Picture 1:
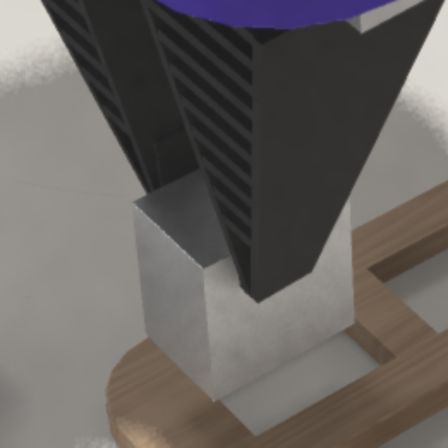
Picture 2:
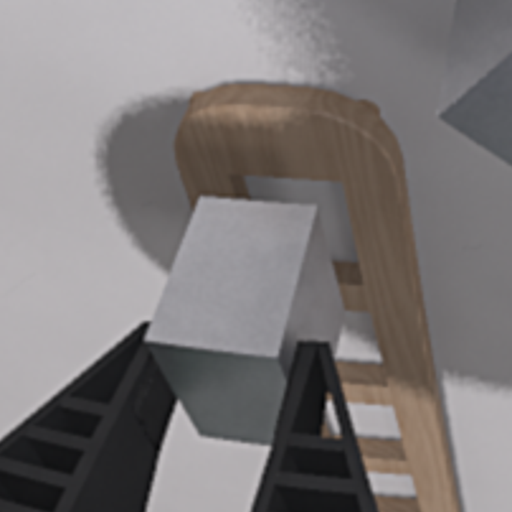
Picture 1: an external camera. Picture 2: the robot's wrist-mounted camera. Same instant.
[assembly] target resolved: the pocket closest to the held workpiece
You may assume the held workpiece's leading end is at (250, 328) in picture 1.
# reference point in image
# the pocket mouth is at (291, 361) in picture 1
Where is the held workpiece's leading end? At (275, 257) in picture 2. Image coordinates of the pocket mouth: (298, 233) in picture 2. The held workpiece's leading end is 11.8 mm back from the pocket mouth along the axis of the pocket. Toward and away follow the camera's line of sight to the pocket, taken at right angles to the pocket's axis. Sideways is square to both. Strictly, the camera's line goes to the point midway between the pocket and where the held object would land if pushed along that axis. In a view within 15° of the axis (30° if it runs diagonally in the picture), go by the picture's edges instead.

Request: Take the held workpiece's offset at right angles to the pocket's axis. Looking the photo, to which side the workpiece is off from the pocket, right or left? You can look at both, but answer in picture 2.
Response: Left
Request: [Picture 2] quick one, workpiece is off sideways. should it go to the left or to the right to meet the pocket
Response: to the right
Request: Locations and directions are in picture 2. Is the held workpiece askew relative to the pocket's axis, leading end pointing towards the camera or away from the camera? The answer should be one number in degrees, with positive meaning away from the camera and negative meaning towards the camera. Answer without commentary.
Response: 0
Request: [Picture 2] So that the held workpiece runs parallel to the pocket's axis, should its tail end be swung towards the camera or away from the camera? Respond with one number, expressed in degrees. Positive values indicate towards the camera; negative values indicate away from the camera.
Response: 0
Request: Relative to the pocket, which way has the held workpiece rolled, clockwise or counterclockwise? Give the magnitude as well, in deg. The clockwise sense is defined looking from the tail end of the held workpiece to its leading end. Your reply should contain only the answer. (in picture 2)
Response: 1° counterclockwise
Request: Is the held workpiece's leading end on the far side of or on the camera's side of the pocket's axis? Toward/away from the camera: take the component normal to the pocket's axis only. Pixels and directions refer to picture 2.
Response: camera's side
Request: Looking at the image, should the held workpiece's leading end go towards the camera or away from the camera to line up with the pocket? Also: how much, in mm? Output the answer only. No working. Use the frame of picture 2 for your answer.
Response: 6.8 mm away
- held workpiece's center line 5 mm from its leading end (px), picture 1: (248, 305)
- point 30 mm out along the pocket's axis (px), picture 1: (283, 223)
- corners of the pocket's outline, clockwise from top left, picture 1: (185, 365), (325, 290), (396, 357), (255, 436)
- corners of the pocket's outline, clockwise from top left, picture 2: (228, 174), (342, 182), (364, 285), (261, 277)
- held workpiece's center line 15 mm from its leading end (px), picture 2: (253, 331)
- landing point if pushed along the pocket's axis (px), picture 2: (290, 205)
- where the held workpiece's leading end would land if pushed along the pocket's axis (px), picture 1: (254, 381)
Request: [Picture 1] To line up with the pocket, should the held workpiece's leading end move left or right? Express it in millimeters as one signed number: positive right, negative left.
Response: 6.1
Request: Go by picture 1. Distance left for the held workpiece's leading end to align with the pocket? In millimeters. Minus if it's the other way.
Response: -6.1
